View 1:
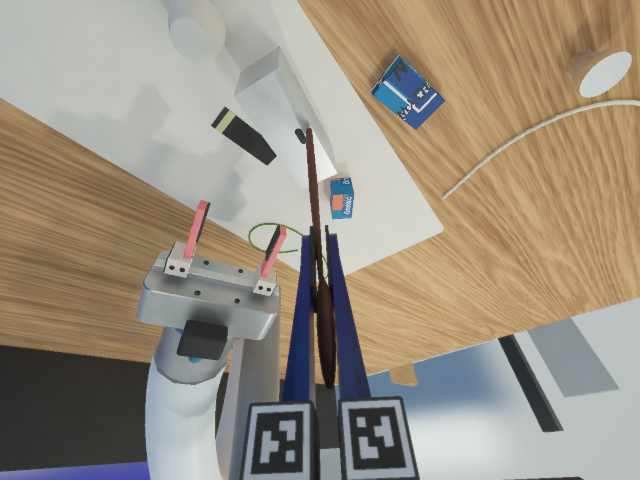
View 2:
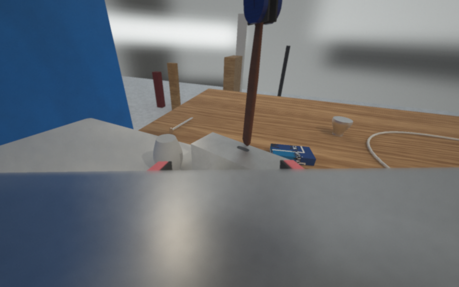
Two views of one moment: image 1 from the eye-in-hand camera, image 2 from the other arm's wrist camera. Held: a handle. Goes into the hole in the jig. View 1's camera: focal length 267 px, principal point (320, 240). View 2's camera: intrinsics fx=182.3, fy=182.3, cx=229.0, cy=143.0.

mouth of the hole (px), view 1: (301, 136)
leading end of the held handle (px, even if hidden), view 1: (308, 133)
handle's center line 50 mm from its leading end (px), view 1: (312, 176)
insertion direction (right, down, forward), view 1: [-0.07, -0.78, 0.63]
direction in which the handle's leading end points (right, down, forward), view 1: [-0.07, -0.78, 0.63]
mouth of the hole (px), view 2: (242, 148)
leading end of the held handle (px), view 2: (246, 144)
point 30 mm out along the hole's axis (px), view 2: (245, 119)
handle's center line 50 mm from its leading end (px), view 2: (251, 93)
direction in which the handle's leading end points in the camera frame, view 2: [-0.05, 0.87, 0.49]
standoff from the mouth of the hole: 1.7 mm
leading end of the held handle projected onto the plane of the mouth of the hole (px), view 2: (245, 145)
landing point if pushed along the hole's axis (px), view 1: (308, 131)
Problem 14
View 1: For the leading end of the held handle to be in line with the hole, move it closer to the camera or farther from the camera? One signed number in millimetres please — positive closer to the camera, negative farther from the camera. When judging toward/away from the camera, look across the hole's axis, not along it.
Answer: -3.3
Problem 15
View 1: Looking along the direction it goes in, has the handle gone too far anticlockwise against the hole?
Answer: No
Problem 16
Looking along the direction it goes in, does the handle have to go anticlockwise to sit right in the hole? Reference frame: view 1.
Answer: Yes
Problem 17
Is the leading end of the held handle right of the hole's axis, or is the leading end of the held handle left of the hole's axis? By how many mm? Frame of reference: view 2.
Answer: right, 2.6 mm
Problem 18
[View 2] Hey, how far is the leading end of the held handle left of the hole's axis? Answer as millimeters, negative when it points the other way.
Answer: -2.6
